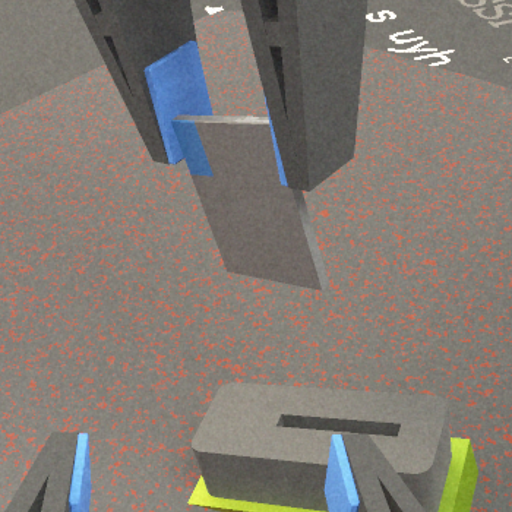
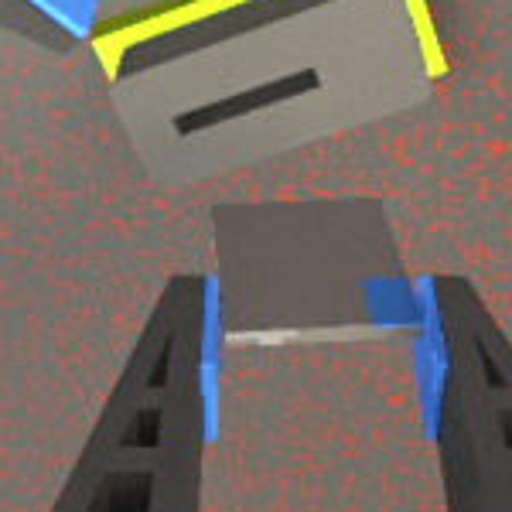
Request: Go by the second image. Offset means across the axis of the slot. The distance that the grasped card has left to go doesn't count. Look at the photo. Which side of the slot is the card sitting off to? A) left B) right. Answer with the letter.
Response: B

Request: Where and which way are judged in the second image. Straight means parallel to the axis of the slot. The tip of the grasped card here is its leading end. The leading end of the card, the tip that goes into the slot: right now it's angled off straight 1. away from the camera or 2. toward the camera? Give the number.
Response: 1

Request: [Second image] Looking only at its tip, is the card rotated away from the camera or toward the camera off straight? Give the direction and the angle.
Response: Away from the camera, 2°

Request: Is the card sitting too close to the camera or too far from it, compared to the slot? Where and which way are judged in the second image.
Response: Too close

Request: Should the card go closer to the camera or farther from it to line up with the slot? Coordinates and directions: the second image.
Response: Farther

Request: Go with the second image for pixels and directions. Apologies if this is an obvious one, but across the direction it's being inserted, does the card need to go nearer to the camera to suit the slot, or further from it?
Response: further

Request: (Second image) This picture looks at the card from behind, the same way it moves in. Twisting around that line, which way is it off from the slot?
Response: Clockwise.

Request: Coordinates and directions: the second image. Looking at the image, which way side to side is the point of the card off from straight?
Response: Left

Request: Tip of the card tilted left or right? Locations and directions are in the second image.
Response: Left
